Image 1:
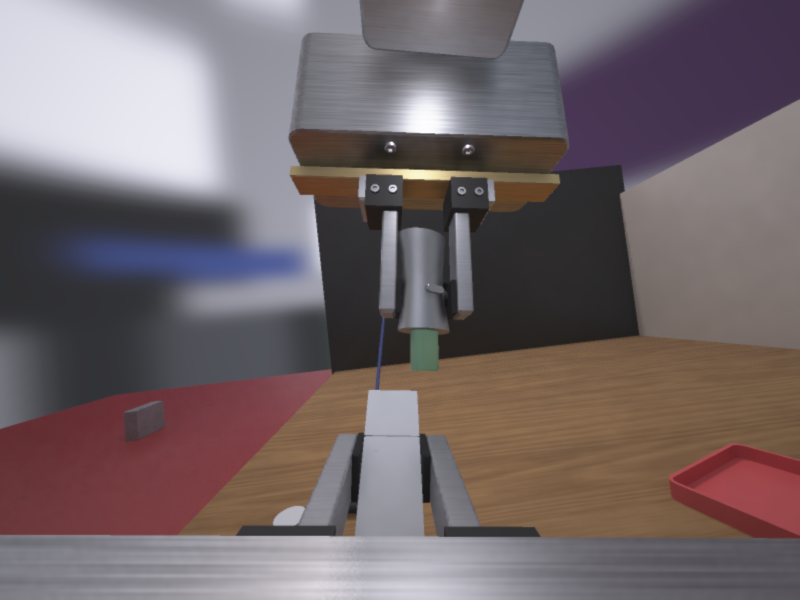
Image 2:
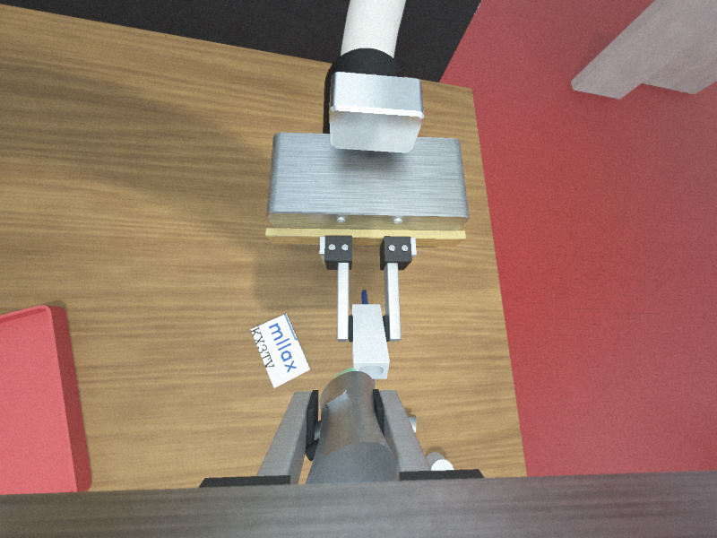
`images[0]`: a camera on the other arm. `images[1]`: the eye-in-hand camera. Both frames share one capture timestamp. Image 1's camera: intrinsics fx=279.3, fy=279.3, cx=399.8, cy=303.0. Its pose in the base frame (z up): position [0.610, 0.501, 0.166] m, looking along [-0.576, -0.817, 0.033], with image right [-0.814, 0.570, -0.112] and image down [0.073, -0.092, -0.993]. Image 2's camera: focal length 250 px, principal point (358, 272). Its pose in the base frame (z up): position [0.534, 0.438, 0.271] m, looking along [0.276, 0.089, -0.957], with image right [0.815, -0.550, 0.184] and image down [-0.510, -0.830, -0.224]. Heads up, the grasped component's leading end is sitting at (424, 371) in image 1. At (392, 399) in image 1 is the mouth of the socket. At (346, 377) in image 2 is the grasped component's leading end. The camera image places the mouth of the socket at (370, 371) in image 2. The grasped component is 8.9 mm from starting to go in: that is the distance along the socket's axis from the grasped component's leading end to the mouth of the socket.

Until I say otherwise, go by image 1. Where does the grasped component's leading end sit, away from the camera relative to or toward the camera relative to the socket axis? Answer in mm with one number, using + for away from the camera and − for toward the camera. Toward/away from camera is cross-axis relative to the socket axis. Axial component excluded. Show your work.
Image 1: tip at (424, 371), socket at (392, 399)
Image 2: tip at (346, 377), socket at (370, 371)
Let g be the gap along the axis, d the offset away from image 1's camera, and s the offset to the right in image 1
s ≈ 13.7 mm
In image 1 it looks 11.5 mm out along the axis: 0.87 g - 0.49 d + 0.03 s = 11.5
In image 2 it looks 2.1 mm out along the axis: 0.82 g + 0.56 d - 0.1 s = 2.1
Solving: g = 8.9 mm, d = -6.8 mm
Answer: -6.8

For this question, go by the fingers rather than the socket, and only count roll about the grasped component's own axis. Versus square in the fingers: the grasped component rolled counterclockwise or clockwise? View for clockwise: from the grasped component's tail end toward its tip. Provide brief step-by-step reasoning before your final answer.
Across its tip, its midline runs from (413, 370) to (435, 371)
Square in the fingers, that would run from (410, 370) to (439, 371)
So it's rolled about 31° counterclockwise
Answer: Counterclockwise

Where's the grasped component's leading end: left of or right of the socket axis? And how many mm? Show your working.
Tip at (424, 371), socket at (392, 399)
Gap along the axis ≈ 8.9 mm
Pushed straight in, it lands at (426, 389)
Its miss has a component of 34.0 px right
Scale that way ≈ 2.48 px/mm
Offset = 34.0 / 2.48 = 13.7 mm
Answer: 13.7 mm right

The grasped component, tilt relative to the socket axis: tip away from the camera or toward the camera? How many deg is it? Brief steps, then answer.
Tip at (424, 371)
50 mm back along its center line: (422, 260)
If it were straight, that would be at (418, 294)
The difference has a component of 43.8 px toward the camera
At about 1.59 px/mm, that's 43.8 / 1.59 = 27.5 mm
Its tail end leans asin(27.5 / 50) = 33° that way, so its tip points away from the camera
Answer: 33 degrees away

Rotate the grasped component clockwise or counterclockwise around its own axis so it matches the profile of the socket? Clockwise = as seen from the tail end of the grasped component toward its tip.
Clockwise

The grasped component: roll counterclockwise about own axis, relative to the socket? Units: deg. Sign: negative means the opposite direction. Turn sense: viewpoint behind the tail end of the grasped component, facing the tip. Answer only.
31
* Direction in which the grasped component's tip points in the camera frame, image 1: [0.00, 0.97, -0.26]
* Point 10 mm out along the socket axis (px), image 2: (372, 388)
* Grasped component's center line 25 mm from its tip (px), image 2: (347, 404)
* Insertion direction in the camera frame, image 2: [-0.04, -0.55, 0.83]
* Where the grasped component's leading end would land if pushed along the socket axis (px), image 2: (346, 362)

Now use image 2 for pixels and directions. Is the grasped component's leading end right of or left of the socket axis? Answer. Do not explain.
Left

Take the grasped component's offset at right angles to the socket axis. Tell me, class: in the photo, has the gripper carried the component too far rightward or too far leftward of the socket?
It has carried it too far leftward.

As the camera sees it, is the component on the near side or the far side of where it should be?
the near side
